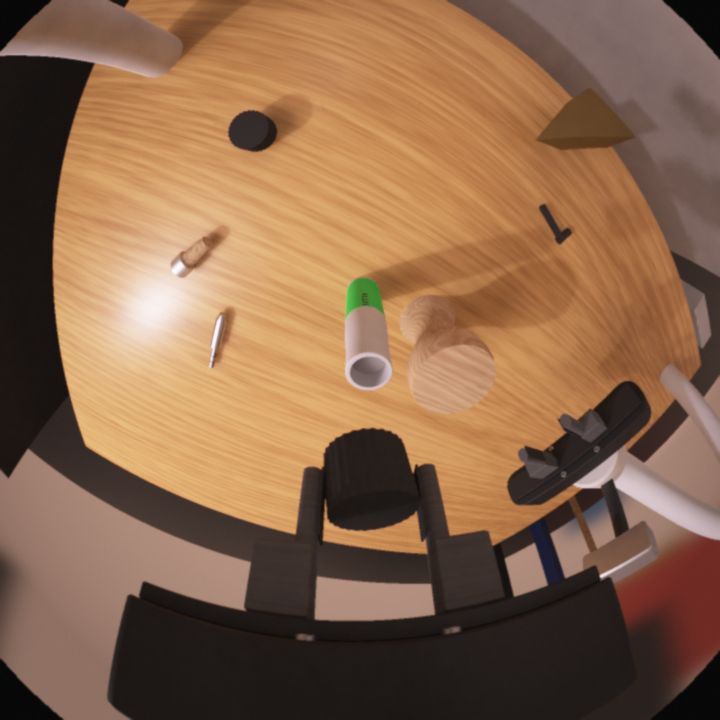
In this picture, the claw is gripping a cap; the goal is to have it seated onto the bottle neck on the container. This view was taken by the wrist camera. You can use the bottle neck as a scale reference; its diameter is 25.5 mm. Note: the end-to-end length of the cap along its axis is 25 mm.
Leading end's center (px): [364, 454]
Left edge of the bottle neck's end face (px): [346, 373]
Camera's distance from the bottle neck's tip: 15.5 cm
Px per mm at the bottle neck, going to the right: 1.9
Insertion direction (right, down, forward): [-0.01, -0.55, 0.83]
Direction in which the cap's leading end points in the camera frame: [-0.12, -0.55, 0.83]
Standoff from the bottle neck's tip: 55.9 mm
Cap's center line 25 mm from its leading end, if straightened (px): [366, 513]
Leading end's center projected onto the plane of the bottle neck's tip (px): [361, 368]
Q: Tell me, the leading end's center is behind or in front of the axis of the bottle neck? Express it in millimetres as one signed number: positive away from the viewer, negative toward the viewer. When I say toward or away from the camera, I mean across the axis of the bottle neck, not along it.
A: -2.8
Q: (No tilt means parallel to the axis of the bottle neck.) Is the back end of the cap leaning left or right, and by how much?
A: Right, 6.3°
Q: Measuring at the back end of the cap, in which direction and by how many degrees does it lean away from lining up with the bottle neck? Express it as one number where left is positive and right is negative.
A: -6.3°
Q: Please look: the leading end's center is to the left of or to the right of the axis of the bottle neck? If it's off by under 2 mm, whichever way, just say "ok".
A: Left
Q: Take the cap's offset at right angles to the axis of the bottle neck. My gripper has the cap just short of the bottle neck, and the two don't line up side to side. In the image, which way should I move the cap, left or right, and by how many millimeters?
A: Right, 4.1 mm
